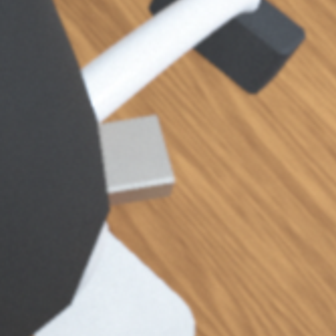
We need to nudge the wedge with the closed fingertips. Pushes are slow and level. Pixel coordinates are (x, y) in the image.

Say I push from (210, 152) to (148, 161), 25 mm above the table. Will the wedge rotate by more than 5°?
No
